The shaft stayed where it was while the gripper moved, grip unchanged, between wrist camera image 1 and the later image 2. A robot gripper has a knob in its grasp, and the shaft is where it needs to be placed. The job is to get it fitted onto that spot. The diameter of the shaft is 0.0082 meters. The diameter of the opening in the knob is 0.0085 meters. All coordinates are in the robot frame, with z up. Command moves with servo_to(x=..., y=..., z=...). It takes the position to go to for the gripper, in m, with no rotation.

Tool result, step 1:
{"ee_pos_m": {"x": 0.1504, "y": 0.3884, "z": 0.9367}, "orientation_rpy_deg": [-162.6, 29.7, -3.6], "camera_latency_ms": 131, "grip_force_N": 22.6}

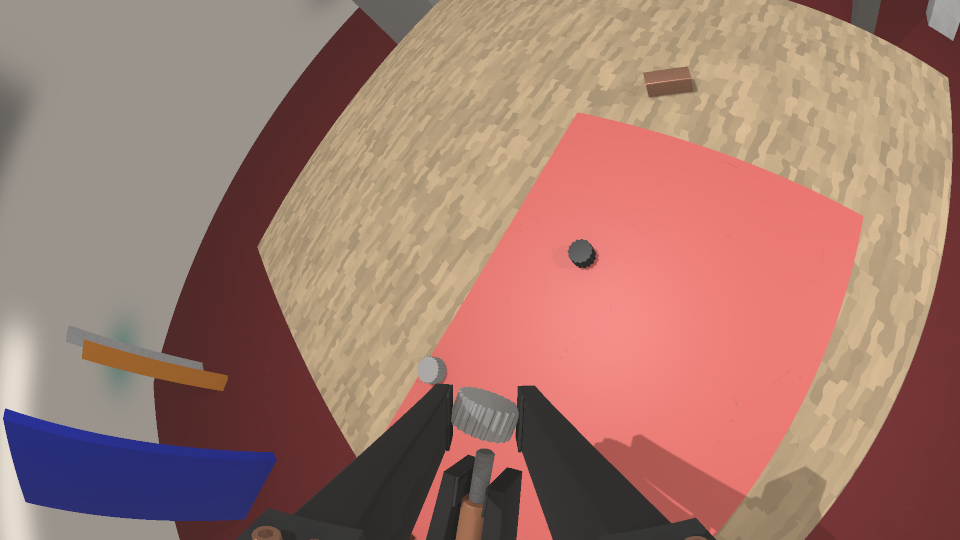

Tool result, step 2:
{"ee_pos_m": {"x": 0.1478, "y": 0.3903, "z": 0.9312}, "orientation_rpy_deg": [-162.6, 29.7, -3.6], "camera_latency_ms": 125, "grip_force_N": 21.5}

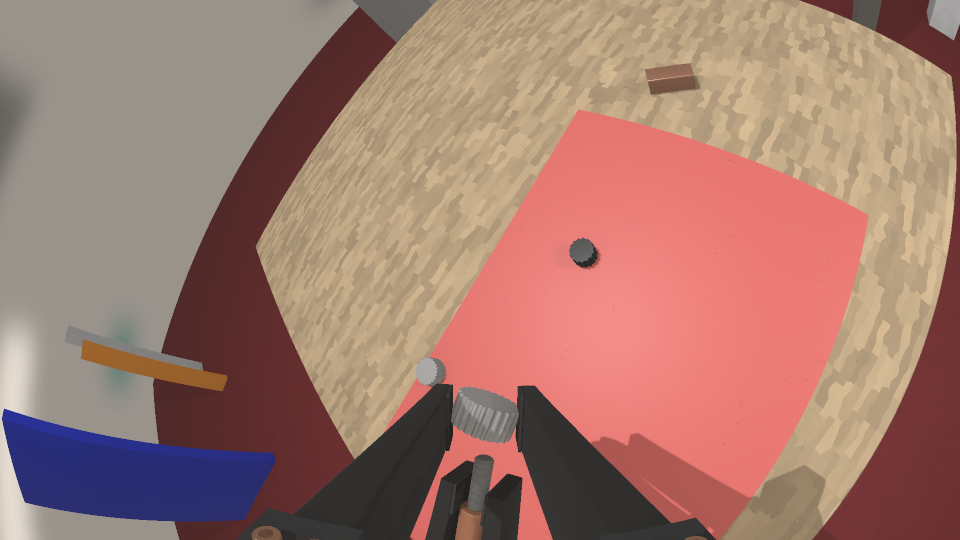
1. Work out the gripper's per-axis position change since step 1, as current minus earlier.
{"x": -0.0026, "y": 0.0019, "z": -0.0055}
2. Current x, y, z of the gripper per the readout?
{"x": 0.1478, "y": 0.3903, "z": 0.9312}
